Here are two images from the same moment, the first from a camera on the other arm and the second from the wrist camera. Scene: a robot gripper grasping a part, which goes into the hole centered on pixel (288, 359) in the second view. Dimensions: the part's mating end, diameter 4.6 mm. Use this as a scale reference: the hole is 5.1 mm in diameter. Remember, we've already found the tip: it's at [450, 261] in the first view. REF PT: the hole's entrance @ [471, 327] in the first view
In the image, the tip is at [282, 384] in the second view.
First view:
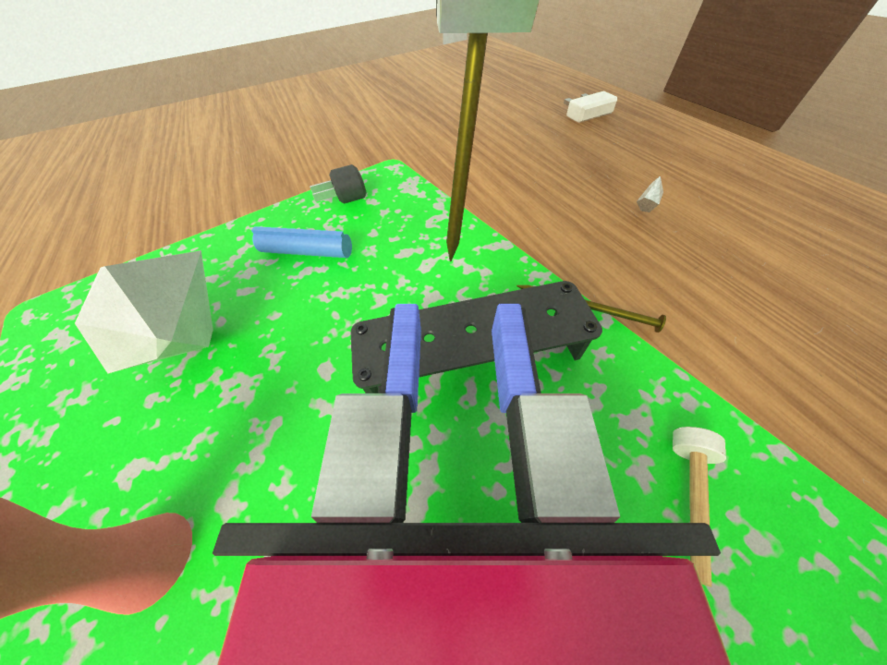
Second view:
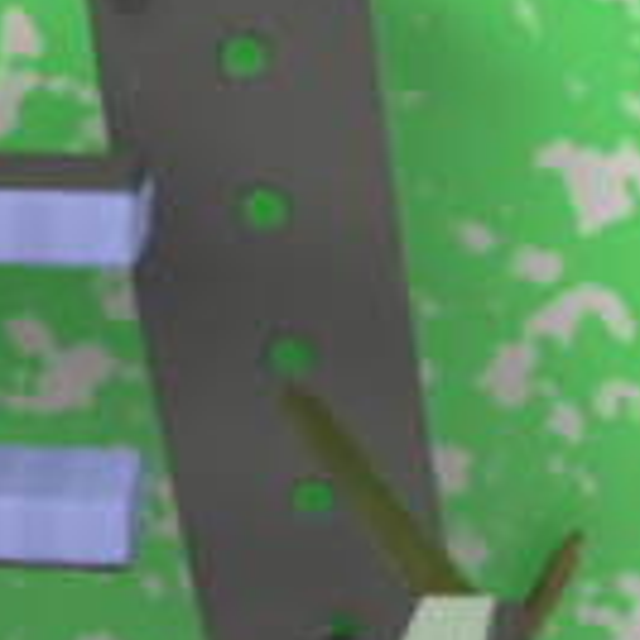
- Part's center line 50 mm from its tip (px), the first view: [472, 78]
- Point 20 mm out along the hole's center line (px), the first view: [471, 299]
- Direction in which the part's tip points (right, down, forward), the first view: [-0.10, 0.80, 0.59]
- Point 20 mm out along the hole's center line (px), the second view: [287, 400]
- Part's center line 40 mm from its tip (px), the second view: [431, 577]
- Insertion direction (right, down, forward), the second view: [-0.21, -0.34, 0.92]
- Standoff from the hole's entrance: 4.24 cm
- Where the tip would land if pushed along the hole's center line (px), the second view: [285, 299]
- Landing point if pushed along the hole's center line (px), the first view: [453, 329]
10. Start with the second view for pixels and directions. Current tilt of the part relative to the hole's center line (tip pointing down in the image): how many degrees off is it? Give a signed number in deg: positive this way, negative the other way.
-11
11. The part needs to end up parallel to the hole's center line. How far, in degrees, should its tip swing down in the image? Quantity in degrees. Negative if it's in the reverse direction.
11
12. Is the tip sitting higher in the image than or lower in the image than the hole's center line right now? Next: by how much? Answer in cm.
Higher, 0.81 cm
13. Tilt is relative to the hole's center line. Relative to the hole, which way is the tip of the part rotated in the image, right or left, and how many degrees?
Left, 18 degrees
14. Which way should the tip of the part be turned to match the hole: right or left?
Right
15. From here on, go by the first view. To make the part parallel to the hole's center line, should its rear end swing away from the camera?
No
